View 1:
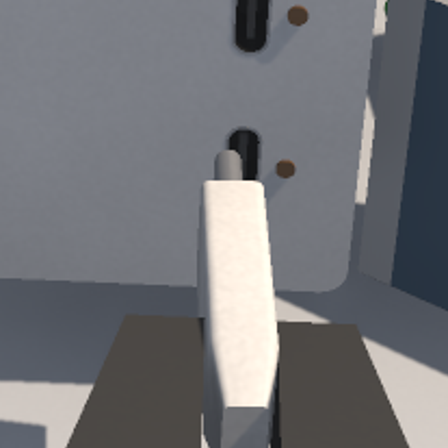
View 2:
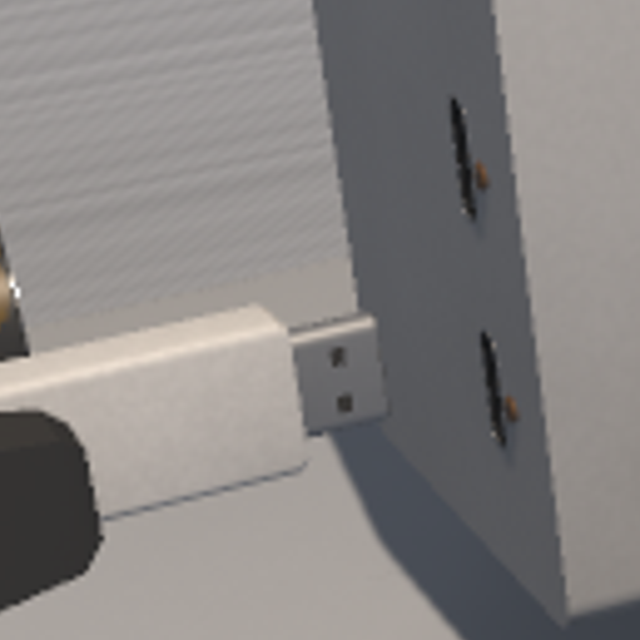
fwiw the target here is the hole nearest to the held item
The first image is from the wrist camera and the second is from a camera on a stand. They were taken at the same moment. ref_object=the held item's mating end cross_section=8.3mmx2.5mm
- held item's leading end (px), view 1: (226, 184)
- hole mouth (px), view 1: (242, 165)
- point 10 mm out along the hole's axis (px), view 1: (241, 225)
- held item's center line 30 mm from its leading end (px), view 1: (240, 393)
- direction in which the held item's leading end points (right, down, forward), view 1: [-0.05, -0.60, 0.80]
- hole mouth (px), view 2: (493, 390)
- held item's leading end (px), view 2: (379, 364)
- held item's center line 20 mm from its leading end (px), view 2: (109, 429)
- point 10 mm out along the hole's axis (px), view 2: (362, 419)
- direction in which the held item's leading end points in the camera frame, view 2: [0.87, -0.27, 0.41]
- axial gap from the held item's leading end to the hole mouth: 7.8 mm
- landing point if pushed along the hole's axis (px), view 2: (480, 342)
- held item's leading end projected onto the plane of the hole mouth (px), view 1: (227, 138)

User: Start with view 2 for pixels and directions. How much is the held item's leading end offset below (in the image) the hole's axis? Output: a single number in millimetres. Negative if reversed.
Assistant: -3.6

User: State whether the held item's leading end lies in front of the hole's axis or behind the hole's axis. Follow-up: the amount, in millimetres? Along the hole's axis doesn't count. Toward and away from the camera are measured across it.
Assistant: behind, 0.4 mm

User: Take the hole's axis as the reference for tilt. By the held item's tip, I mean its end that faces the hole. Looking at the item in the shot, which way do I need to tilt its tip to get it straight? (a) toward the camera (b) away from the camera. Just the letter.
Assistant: a

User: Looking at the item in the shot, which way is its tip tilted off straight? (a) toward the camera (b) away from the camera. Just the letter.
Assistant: b
